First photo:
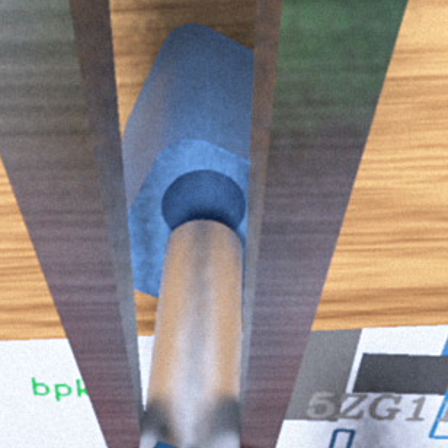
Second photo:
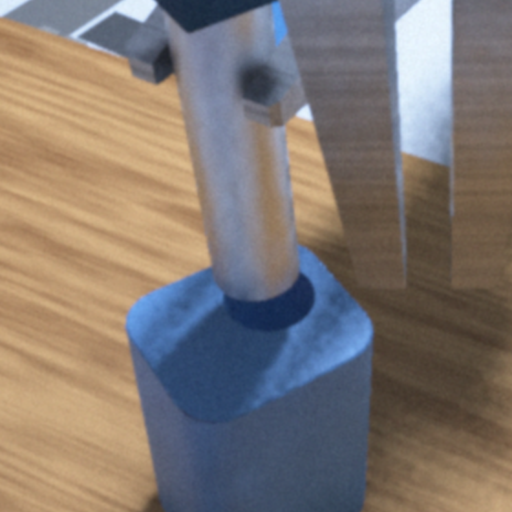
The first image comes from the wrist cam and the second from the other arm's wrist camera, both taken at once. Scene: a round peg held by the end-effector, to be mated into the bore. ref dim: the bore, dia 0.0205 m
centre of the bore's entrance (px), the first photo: (203, 207)
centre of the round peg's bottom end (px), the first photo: (203, 252)
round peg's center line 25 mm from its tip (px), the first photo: (198, 324)
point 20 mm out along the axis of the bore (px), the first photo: (204, 256)
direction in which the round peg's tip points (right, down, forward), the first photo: [0.06, -0.75, 0.66]
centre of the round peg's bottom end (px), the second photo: (256, 268)
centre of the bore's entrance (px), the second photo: (269, 296)
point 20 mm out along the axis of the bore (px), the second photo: (266, 232)
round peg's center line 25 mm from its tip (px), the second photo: (243, 180)
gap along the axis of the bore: 1.27 cm
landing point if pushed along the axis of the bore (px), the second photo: (259, 308)
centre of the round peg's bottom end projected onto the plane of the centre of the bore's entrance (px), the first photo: (203, 222)

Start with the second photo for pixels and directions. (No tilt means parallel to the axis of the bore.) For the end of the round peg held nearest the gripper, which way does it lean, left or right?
left

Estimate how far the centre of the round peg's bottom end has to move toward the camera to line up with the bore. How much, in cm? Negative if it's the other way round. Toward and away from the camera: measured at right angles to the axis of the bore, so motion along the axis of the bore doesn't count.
-0.34

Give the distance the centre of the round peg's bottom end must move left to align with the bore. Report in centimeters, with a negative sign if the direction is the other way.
-0.24

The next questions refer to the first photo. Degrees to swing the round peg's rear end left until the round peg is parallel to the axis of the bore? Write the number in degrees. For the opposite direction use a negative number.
-3

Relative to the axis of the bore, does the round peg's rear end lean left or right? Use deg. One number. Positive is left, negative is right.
3
